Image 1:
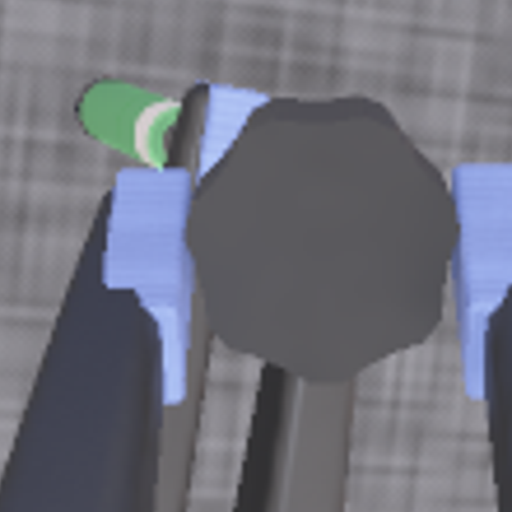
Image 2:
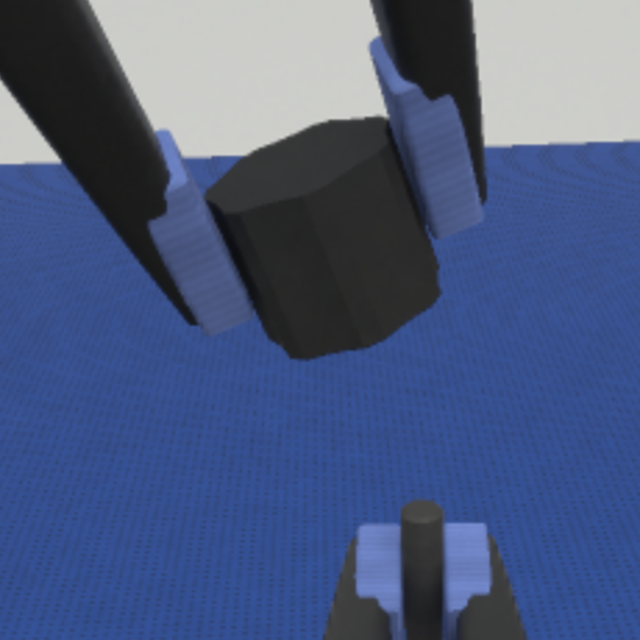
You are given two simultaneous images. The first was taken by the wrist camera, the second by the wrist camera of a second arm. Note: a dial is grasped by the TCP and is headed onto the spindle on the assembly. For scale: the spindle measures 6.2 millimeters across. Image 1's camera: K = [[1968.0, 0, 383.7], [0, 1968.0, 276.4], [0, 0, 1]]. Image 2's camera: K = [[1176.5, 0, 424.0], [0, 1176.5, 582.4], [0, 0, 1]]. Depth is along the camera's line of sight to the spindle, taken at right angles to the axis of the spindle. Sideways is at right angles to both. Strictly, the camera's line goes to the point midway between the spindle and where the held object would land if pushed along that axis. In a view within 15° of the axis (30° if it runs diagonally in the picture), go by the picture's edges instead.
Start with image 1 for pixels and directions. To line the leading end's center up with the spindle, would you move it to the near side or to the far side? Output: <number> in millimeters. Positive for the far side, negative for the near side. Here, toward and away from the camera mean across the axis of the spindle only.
7.8
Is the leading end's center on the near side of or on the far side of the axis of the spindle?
near side
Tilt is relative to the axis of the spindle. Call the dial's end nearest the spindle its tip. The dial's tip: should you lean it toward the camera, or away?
toward
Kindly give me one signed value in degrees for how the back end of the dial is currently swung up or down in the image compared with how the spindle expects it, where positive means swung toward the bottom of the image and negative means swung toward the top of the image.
+8°
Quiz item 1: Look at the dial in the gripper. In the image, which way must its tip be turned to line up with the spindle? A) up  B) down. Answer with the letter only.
B
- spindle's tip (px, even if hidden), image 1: [303, 194]
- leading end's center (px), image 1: [322, 213]
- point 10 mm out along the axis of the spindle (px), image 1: [331, 206]
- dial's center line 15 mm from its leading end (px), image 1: [322, 239]
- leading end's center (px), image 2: [356, 308]
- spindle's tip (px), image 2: [421, 508]
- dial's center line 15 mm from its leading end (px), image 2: [313, 201]
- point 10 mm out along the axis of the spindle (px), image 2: [420, 446]
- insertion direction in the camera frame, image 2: [0.02, 0.82, 0.57]
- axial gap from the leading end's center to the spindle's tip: 29.9 mm
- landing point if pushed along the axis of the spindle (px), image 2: [367, 506]
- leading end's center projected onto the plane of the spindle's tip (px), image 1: [239, 176]
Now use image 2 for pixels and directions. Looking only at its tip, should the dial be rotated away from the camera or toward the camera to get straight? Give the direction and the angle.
Toward the camera, 4°
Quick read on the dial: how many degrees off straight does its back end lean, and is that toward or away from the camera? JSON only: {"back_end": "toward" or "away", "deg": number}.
{"back_end": "toward", "deg": 4}
